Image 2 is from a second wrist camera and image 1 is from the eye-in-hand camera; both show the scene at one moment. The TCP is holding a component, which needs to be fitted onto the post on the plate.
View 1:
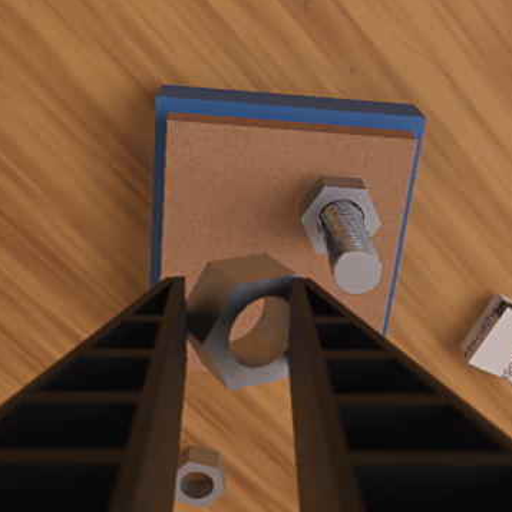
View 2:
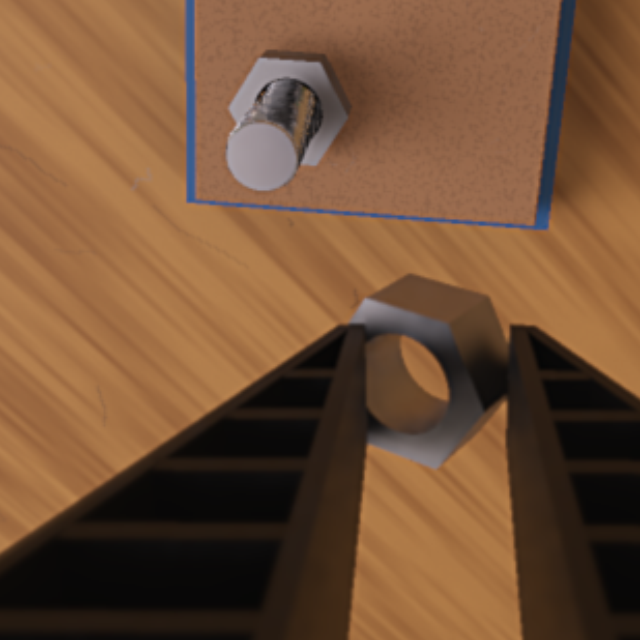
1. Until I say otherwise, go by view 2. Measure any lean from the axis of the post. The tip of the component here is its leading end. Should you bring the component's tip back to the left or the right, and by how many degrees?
The left, 29°
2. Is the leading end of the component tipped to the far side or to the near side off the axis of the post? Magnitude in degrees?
9° to the near side
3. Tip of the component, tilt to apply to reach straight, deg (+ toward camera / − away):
-9°
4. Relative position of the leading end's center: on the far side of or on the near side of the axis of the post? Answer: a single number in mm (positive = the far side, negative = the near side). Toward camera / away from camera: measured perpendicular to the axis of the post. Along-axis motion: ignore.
5.7
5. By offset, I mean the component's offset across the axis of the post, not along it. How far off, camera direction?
5.7 mm too far from the camera.
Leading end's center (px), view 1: [232, 308]
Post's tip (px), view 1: [357, 273]
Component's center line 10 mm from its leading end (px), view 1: [262, 332]
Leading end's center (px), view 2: [444, 354]
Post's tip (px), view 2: [261, 157]
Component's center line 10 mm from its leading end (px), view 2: [402, 384]
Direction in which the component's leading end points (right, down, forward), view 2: [0.50, -0.33, 0.80]
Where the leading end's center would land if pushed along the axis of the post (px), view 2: [443, 240]
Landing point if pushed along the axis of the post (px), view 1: [234, 217]
